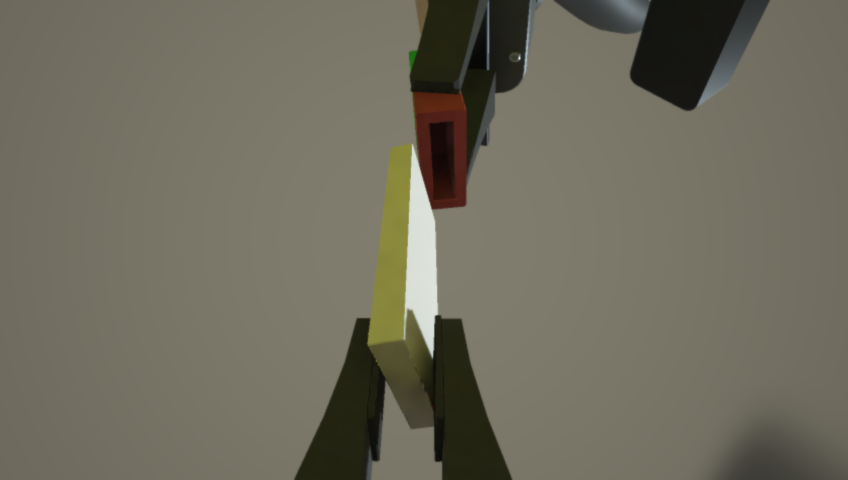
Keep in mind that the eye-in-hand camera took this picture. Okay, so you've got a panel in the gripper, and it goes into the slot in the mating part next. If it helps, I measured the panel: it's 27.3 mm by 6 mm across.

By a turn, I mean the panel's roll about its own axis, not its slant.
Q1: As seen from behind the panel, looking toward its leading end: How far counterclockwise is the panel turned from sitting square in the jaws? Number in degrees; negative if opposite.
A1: 14
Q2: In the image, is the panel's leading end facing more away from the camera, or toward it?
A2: away
